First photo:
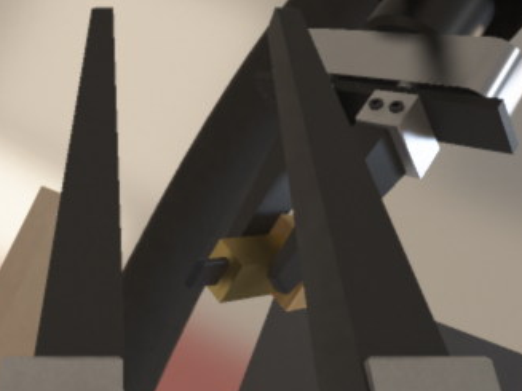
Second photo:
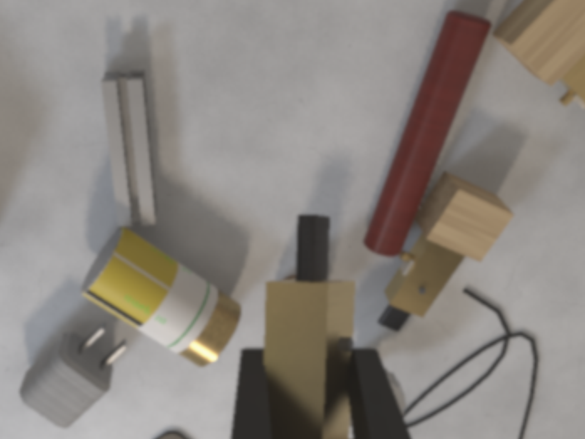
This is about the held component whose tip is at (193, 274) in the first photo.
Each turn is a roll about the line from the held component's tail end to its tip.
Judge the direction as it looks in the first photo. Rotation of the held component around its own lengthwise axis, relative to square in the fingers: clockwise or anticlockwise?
Clockwise
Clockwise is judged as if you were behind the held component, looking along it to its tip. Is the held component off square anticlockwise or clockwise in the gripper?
Anticlockwise
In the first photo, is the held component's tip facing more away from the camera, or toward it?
Toward
